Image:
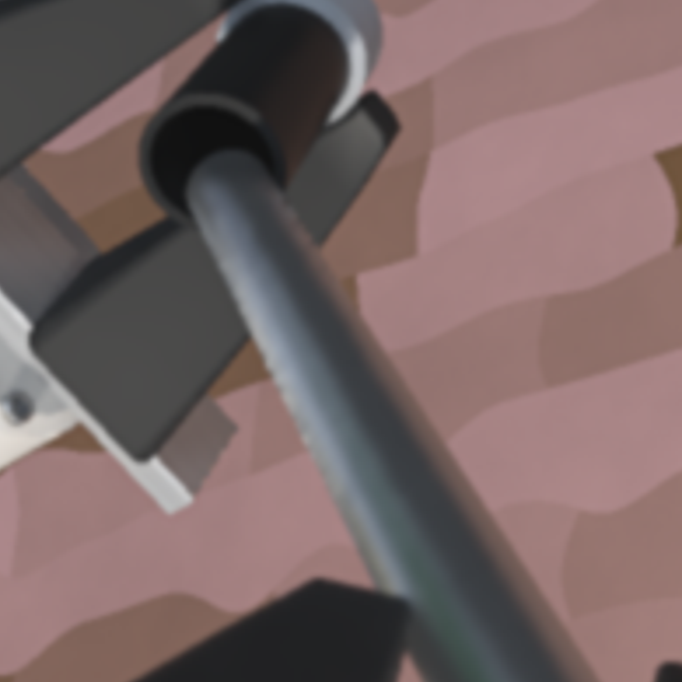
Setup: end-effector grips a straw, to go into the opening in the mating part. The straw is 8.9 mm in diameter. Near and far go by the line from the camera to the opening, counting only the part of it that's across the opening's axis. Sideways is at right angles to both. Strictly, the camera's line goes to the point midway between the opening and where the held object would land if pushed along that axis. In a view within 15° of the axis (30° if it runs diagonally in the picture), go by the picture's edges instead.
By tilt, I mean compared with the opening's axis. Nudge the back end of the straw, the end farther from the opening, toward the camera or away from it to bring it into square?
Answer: Away from it
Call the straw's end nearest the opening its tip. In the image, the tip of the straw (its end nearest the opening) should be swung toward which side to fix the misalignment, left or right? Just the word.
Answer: right
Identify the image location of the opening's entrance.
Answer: (211, 164)
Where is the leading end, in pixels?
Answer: (229, 189)
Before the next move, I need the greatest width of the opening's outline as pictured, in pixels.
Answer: 130 px
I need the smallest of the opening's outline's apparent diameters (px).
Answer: 114 px
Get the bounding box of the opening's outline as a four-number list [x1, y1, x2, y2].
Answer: [149, 104, 274, 223]
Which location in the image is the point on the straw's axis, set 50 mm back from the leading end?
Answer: (345, 393)
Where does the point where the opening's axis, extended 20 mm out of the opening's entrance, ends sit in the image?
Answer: (148, 249)
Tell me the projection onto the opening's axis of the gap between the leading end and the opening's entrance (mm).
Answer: 2.2 mm
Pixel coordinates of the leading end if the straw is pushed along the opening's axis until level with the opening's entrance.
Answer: (235, 181)
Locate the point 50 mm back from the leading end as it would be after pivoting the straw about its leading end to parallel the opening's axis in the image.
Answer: (40, 460)
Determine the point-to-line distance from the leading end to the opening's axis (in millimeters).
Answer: 3.1 mm
